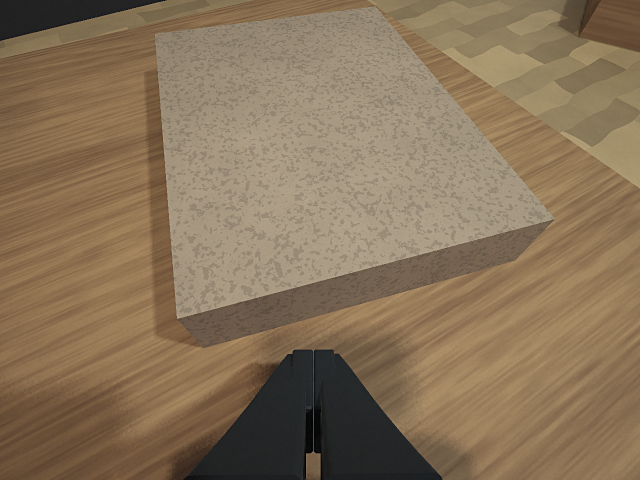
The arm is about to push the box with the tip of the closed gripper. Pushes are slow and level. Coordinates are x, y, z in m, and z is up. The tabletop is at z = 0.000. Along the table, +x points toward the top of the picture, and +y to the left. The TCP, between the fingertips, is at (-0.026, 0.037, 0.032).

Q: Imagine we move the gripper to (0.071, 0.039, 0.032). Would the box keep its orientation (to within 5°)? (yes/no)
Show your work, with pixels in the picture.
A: The push goes from (313, 369) to (312, 173).
In the picture, it goes mostly up.
The center of mass is at (312, 132). Projected to the push's height, it's at (311, 114).
The push's line passes through the center of mass.
Pushing up, through the center of mass, slides it with almost no turn.
Answer: yes
